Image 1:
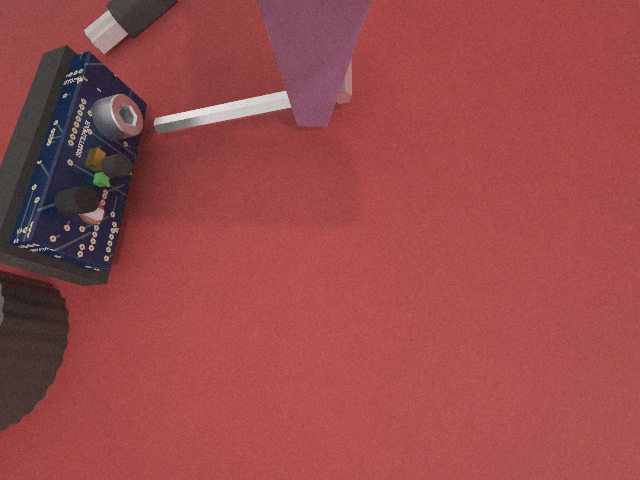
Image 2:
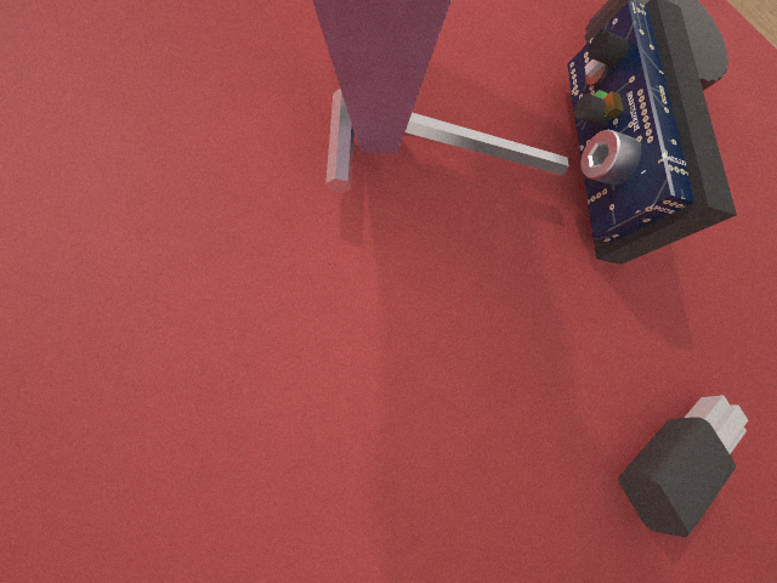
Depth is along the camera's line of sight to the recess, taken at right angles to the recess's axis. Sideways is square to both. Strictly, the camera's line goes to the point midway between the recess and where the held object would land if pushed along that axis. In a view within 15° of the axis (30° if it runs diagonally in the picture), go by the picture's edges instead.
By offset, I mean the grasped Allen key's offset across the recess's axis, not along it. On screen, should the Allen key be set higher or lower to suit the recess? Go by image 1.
higher
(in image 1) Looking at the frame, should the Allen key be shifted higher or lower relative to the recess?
Higher
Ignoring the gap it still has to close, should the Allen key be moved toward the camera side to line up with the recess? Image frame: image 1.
Yes
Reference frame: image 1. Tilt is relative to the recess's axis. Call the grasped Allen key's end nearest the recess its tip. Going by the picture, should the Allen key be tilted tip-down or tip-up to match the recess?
tip-down
